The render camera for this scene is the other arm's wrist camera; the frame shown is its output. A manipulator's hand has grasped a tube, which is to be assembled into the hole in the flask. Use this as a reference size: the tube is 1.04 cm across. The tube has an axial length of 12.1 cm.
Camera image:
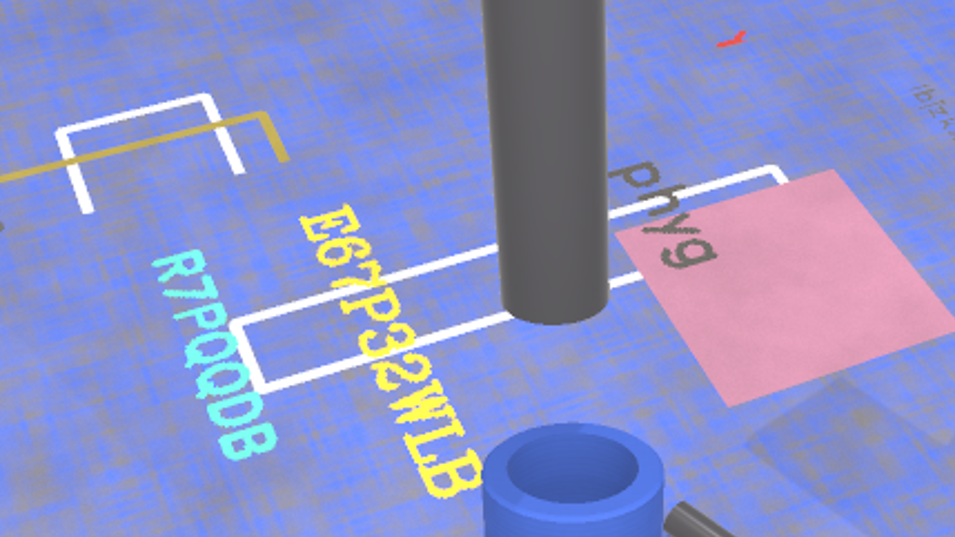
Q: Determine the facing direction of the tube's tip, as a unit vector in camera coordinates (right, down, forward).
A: [0.00, 0.77, 0.64]
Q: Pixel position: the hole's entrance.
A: (572,467)
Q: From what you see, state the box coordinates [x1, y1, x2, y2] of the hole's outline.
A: [507, 433, 638, 503]
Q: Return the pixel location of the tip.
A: (555,297)
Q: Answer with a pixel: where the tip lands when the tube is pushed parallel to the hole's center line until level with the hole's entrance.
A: (556,391)
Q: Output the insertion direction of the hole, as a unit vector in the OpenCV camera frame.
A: [-0.01, 0.81, 0.58]
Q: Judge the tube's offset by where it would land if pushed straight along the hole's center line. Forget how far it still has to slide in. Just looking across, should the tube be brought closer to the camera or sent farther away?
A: closer
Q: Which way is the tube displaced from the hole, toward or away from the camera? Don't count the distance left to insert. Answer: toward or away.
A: away
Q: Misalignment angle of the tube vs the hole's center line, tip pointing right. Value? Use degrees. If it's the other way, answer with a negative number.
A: 1
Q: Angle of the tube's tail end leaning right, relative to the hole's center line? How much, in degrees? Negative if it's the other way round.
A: -1
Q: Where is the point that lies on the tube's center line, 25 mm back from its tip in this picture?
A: (544,35)
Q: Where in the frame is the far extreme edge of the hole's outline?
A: (572,433)
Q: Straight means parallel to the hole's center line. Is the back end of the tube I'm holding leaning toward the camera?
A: Yes.
